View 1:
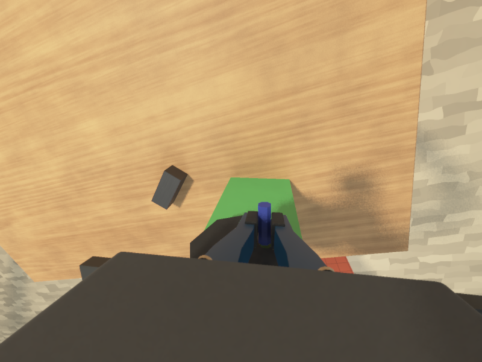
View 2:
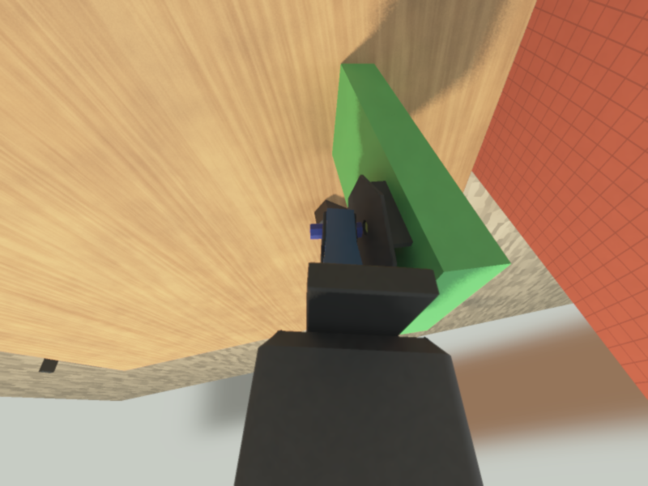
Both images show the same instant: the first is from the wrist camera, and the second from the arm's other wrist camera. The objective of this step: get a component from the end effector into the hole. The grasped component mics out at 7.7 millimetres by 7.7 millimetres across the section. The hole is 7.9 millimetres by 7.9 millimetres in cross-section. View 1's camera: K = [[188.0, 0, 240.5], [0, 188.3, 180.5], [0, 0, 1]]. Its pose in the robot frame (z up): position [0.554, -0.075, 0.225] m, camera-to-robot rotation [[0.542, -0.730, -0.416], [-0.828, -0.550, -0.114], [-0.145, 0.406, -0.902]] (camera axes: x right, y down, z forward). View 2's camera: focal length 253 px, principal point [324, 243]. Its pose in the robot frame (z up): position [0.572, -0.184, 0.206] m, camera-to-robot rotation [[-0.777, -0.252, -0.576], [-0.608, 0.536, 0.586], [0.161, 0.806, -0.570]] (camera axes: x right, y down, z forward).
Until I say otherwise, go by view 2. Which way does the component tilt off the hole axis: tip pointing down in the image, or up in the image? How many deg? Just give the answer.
down, 3°
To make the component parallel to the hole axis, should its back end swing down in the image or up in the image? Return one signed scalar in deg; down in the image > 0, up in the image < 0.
3
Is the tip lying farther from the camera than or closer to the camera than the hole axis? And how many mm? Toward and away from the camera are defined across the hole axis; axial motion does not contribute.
farther, 0.1 mm
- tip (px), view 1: [264, 241]
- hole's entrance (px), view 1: [265, 243]
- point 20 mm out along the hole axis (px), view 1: [266, 218]
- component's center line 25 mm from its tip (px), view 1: [264, 206]
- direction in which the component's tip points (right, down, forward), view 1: [0.04, 0.95, 0.32]
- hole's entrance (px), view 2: [364, 227]
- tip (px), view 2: [360, 229]
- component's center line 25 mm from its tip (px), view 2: [312, 231]
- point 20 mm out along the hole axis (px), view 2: [327, 231]
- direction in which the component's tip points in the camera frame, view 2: [1.00, -0.04, 0.06]
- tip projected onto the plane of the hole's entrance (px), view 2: [365, 229]
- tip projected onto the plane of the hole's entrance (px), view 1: [264, 244]
